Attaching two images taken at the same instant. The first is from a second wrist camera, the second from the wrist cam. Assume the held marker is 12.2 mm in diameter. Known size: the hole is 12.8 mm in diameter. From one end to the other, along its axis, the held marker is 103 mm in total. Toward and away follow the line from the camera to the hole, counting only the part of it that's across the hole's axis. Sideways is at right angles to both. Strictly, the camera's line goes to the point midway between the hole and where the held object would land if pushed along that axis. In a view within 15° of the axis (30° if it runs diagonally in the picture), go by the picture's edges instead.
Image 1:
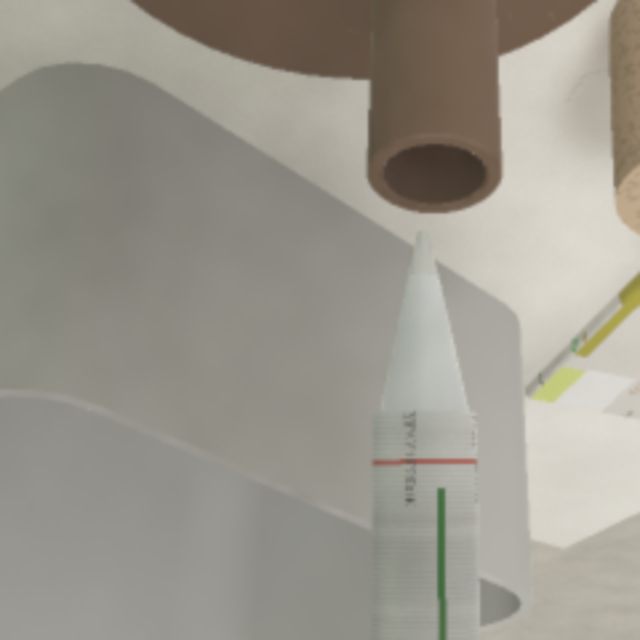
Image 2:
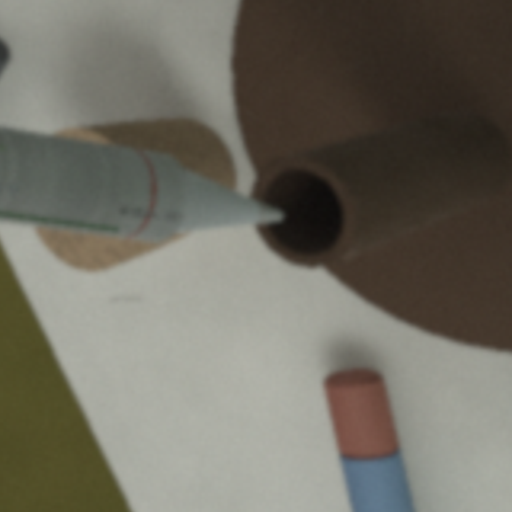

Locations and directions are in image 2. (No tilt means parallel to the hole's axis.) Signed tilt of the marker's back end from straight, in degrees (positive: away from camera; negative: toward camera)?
+13°
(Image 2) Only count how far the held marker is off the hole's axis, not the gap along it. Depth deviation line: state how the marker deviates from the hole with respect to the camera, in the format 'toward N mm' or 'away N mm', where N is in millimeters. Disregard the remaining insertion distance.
toward 1 mm
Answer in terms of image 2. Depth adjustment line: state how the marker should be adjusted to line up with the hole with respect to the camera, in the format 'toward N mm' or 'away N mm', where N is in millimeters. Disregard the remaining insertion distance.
away 1 mm
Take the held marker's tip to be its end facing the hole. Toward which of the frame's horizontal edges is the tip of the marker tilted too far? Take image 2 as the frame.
Toward the bottom edge
